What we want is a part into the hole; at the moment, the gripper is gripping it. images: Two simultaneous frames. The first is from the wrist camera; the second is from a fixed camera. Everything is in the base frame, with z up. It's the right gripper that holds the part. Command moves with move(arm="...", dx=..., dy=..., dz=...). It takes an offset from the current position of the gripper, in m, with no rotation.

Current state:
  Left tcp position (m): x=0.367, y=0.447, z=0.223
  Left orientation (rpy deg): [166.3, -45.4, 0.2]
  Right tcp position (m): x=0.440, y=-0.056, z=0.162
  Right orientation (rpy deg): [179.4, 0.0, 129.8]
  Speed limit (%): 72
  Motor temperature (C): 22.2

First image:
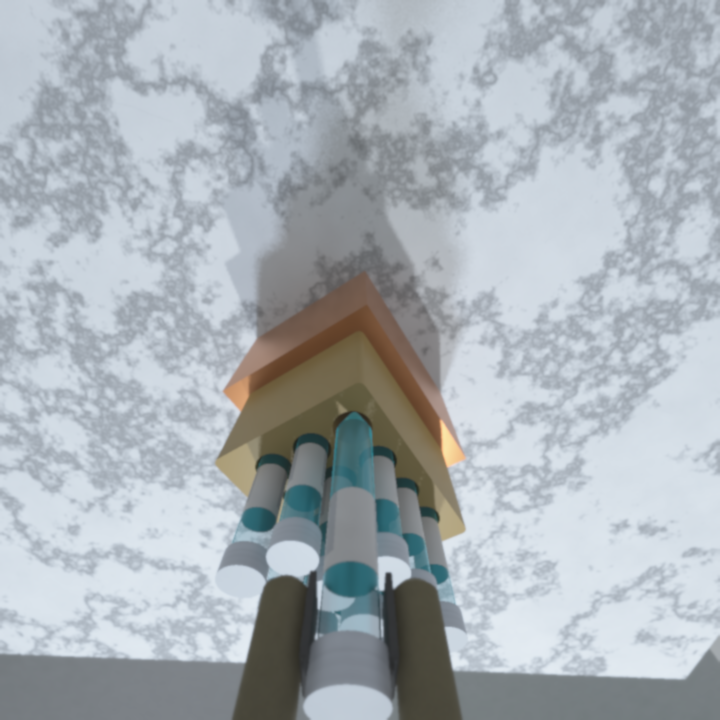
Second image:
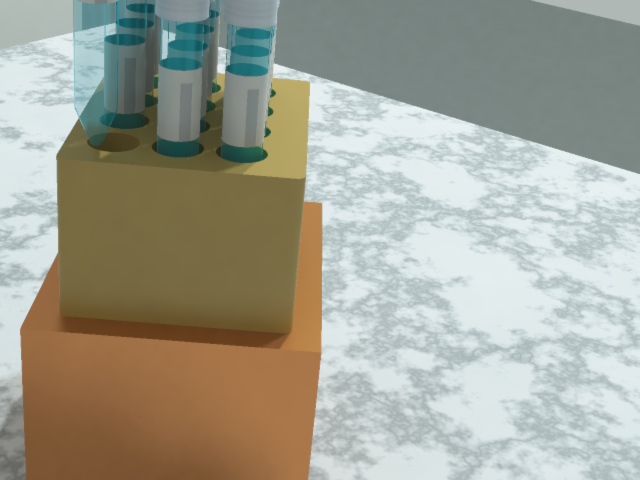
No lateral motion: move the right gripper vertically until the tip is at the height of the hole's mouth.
move(arm="right", dx=0.000, dy=0.000, dz=-0.001)

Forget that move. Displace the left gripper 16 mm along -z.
move(arm="left", dx=0.000, dy=0.000, dz=-0.016)
